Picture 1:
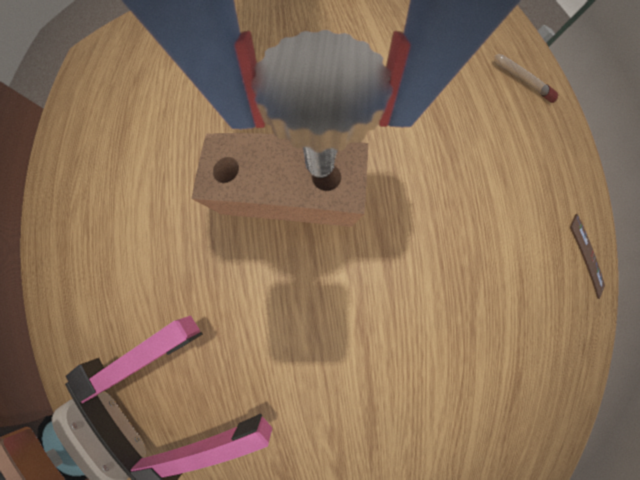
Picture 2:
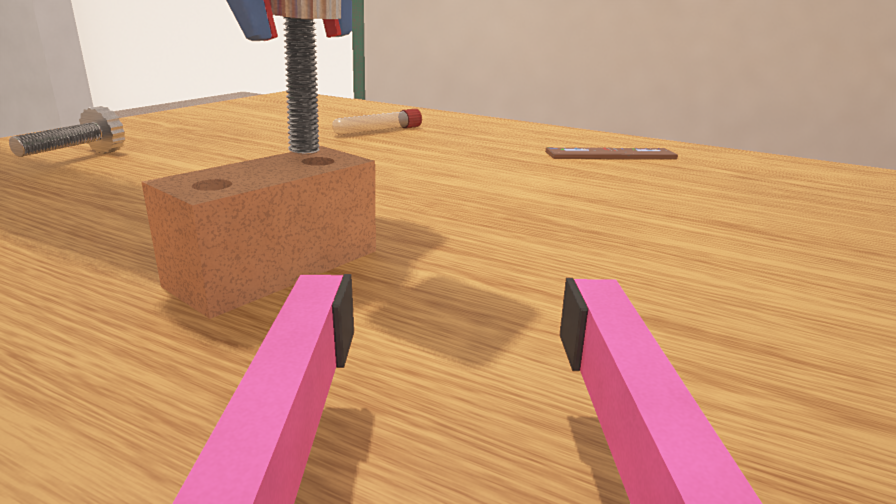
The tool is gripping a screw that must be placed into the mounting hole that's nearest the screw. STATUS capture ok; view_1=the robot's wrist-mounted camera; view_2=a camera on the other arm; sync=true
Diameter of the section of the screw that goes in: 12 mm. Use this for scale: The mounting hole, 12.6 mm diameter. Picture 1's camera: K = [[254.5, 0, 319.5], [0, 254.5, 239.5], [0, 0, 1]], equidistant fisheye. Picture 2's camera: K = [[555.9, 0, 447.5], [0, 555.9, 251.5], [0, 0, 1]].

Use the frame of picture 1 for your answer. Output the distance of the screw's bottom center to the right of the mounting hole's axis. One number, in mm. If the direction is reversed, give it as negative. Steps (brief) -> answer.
Bottom at [319, 163], mounting hole at [326, 177]
Gap along the axis ≈ 4.0 mm
Pushed straight in, it lands at [319, 167]
Its miss has a component of 7.6 px left
Scale that way ≈ 2.38 px/mm
Offset = 7.6 / 2.38 = 3.2 mm
Answer: -3.2
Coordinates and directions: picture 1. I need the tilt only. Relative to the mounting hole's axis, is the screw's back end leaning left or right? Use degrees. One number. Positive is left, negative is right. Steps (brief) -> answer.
Bottom at [319, 163]
50 mm back along its center line: [321, 93]
If it were straight, that would be at [323, 85]
The difference has a component of 1.2 px left
At about 4.41 px/mm, that's 1.2 / 4.41 = 0.3 mm
Its back end leans asin(0.3 / 50) = 0° that way
Answer: 0
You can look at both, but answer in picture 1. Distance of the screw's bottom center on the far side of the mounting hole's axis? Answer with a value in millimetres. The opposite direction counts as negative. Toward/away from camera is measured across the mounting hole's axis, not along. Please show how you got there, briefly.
Picture 1: bottom at [319, 163], mounting hole at [326, 177]
Picture 2: bottom at [304, 150], mounting hole at [318, 161]
Let g be the gap along the axis, d the offset away from picture 1's camera, and s the offset to the right in picture 1
s ≈ -3.2 mm
In picture 1 it looks 5.1 mm out along the axis: 0.33 g + 0.94 d + 0.04 s = 5.1
In picture 2 it looks 4.2 mm out along the axis: 0.97 g + 0.2 d + 0.17 s = 4.2
Solving: g = 4.0 mm, d = 4.1 mm
Answer: 4.1
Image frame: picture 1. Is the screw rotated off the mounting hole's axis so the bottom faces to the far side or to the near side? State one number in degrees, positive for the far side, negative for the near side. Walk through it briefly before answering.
Bottom at [319, 163]
50 mm back along its center line: [321, 93]
If it were straight, that would be at [323, 85]
The difference has a component of 7.8 px to the near side
At about 3.25 px/mm, that's 7.8 / 3.25 = 2.4 mm
Its back end leans asin(2.4 / 50) = 3° that way, so its bottom points to the far side
Answer: 3
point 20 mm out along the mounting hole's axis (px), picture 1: [329, 158]
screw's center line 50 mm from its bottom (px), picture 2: [299, 10]
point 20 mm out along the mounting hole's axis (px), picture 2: [315, 109]
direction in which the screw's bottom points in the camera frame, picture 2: [-0.08, 0.89, 0.44]
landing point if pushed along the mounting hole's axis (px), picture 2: [304, 160]
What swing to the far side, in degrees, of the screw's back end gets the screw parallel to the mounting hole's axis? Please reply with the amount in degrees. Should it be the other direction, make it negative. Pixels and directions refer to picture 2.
2
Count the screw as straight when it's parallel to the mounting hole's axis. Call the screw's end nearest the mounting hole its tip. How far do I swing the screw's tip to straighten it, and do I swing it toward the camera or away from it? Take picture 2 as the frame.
2°, toward the camera
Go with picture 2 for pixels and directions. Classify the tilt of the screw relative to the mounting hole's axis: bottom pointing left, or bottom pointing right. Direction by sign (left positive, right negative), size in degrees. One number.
1
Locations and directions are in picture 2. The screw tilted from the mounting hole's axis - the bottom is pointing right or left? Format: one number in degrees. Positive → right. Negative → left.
-1
